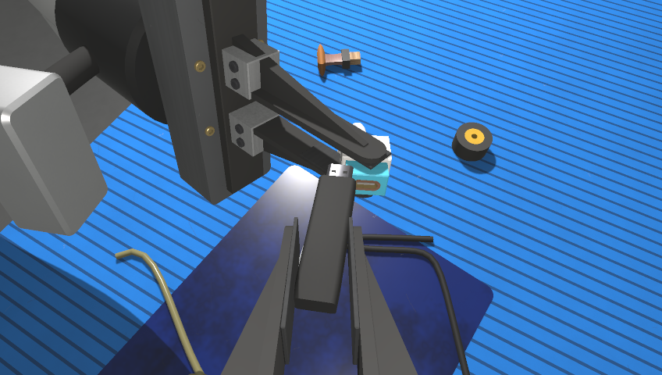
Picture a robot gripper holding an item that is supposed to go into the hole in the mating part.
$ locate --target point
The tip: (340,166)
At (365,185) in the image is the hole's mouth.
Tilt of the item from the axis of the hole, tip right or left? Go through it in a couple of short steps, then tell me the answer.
Tip at (340,166)
30 mm back along its center line: (325,245)
If it were straight, that would be at (340,236)
The difference has a component of 15.2 px left
At about 3.62 px/mm, that's 15.2 / 3.62 = 4.2 mm
Its rear end leans asin(4.2 / 30) = 8° that way, so its tip points right
Final answer: right
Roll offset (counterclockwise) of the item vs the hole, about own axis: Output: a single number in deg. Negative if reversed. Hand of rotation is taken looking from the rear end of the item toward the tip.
+4
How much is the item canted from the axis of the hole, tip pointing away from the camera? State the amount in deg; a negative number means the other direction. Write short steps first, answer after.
Tip at (340,166)
30 mm back along its center line: (325,245)
If it were straight, that would be at (340,236)
The difference has a component of 10.5 px away from the camera
At about 2.37 px/mm, that's 10.5 / 2.37 = 4.4 mm
Its rear end leans asin(4.4 / 30) = 8° that way, so its tip points towards the camera
Final answer: -8
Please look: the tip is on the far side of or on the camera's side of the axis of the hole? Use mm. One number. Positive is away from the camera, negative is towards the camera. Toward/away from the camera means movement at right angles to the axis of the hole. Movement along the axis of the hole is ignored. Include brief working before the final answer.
Tip at (340,166), hole at (365,185)
Gap along the axis ≈ 10.9 mm
Pushed straight in, it lands at (341,146)
Its miss has a component of 39.2 px towards the camera
Scale that way ≈ 2.14 px/mm
Offset = 39.2 / 2.14 = 18.3 mm
Final answer: -18.3
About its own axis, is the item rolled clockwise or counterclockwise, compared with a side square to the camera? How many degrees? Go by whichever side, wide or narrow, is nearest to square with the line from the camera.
8° counterclockwise
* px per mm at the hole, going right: 2.7
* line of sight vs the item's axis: 49°
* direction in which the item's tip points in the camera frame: [0.16, -0.77, 0.62]
